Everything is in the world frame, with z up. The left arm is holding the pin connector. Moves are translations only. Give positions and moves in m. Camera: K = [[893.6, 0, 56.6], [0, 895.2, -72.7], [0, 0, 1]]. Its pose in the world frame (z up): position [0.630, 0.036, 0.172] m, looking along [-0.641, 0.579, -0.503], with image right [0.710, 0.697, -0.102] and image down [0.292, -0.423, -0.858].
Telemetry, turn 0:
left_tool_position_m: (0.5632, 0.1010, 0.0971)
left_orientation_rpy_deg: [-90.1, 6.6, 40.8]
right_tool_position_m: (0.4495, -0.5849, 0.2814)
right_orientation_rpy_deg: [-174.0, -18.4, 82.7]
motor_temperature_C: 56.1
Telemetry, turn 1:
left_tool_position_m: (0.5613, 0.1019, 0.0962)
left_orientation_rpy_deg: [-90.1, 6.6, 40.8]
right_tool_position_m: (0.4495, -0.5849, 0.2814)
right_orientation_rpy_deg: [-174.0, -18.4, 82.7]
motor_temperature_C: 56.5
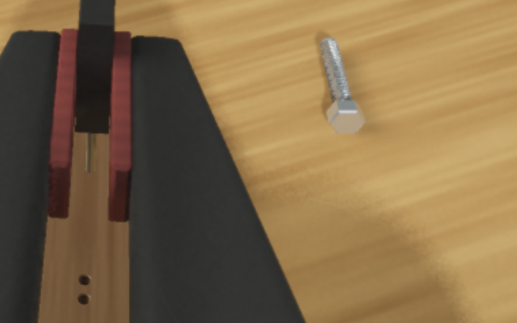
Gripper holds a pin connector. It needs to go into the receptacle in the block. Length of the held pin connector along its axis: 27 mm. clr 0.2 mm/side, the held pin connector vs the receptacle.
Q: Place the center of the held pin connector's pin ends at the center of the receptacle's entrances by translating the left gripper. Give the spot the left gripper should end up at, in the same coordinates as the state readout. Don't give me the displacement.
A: (0.5589, 0.0997, 0.0686)

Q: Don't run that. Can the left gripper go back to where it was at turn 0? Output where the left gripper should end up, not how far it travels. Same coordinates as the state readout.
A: (0.5632, 0.1010, 0.0971)

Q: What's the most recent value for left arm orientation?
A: [-90.1, 6.6, 40.8]
